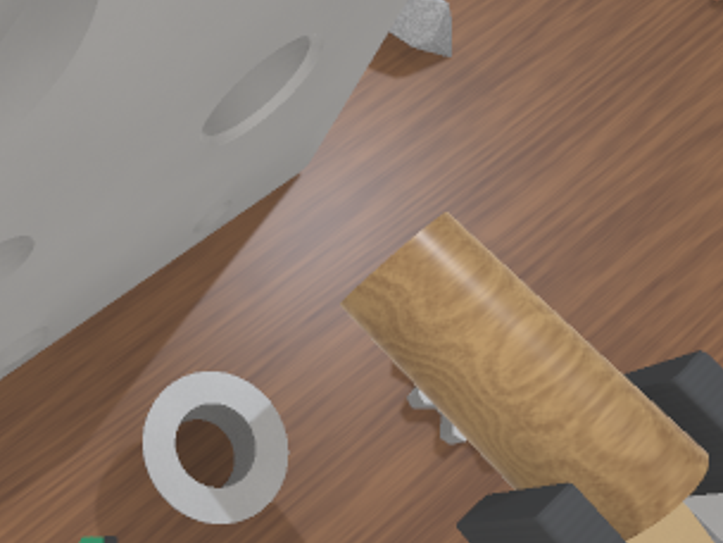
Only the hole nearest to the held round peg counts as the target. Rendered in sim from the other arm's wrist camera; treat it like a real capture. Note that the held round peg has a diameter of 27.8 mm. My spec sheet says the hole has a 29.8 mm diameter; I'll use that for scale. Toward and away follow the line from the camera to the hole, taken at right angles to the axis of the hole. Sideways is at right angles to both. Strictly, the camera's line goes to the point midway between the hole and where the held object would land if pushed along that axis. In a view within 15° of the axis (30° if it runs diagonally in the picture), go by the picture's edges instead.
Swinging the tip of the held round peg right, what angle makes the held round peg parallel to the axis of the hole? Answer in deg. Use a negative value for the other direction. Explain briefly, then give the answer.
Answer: Tip at [392, 259]
50 mm back along its center line: [605, 470]
If it were straight, that would be at [593, 477]
The difference has a component of 13.7 px right
At about 5.89 px/mm, that's 13.7 / 5.89 = 2.3 mm
Its back end leans asin(2.3 / 50) = 3° that way, so its tip points left
=> 3

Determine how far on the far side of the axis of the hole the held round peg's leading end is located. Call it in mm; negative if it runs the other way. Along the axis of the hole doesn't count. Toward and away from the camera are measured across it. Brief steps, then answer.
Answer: Tip at [392, 259], hole at [261, 93]
Gap along the axis ≈ 42.9 mm
Pushed straight in, it lands at [252, 107]
Its miss has a component of 4.6 px farther from the camera
Scale that way ≈ 1.31 px/mm
Offset = 4.6 / 1.31 = 3.5 mm
=> 3.5

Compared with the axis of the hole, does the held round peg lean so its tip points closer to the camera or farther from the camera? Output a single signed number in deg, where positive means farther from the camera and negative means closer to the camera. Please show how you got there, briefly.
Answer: Tip at [392, 259]
50 mm back along its center line: [605, 470]
If it were straight, that would be at [593, 477]
The difference has a component of 0.5 px closer to the camera
At about 1.8 px/mm, that's 0.5 / 1.8 = 0.3 mm
Its back end leans asin(0.3 / 50) = 0° that way
=> 0
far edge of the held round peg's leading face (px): [394, 260]
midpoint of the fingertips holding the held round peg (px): [575, 439]
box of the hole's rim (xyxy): [206, 41, 316, 141]
